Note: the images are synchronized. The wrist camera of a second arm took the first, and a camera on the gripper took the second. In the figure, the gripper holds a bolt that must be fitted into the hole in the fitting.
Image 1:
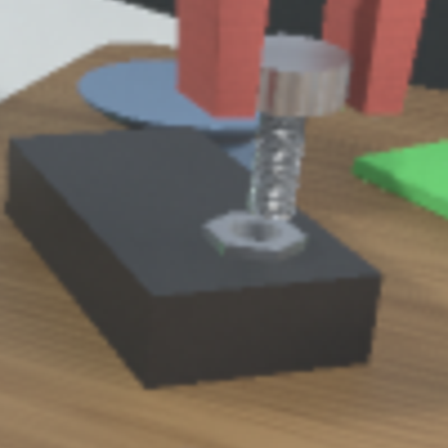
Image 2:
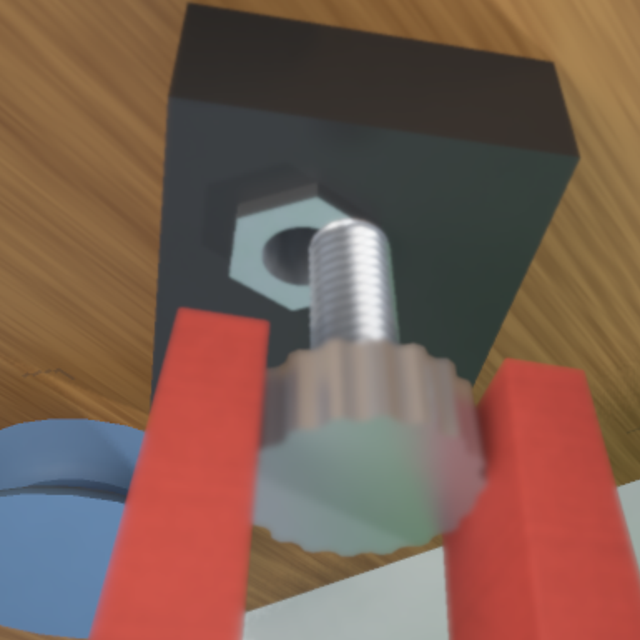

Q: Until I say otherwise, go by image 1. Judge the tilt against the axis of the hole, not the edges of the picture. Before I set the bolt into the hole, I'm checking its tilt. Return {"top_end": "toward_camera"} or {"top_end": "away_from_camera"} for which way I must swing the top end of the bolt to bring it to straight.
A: {"top_end": "away_from_camera"}
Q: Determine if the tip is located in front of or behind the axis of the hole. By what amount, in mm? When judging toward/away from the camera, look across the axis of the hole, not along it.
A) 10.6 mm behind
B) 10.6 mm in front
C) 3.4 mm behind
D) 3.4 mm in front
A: B
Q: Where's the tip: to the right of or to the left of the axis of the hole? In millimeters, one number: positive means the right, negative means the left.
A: 2.2
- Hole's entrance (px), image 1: (255, 230)
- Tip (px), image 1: (270, 211)
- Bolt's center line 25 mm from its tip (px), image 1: (288, 70)
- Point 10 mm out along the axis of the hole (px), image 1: (261, 178)
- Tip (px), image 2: (349, 247)
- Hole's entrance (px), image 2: (304, 257)
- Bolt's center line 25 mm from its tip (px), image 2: (362, 459)
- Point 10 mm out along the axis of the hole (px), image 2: (301, 325)
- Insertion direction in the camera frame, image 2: [-0.02, -0.73, 0.69]
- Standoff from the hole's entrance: 8.1 mm
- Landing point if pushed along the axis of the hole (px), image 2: (348, 192)
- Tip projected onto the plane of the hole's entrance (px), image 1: (265, 254)
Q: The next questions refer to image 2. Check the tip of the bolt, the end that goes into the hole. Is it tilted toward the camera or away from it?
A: Away from it
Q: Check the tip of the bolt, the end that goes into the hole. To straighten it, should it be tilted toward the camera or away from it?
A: Toward the camera
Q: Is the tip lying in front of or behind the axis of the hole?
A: In front
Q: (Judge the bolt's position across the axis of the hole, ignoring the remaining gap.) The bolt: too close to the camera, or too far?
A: Too close
